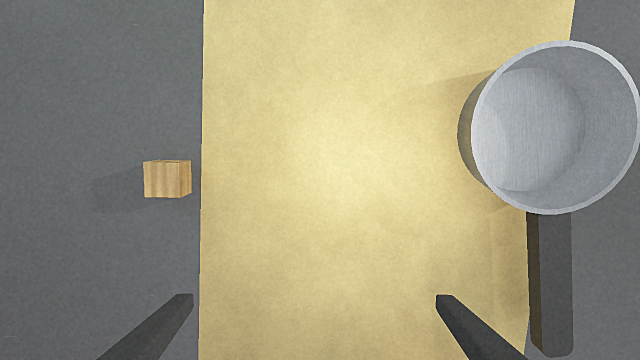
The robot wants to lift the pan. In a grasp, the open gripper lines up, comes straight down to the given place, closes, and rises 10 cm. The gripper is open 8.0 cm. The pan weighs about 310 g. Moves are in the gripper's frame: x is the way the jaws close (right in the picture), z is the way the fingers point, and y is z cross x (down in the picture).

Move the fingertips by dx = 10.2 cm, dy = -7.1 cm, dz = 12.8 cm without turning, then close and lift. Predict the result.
It swings in the fingers, since they grip too far from its center of mass.
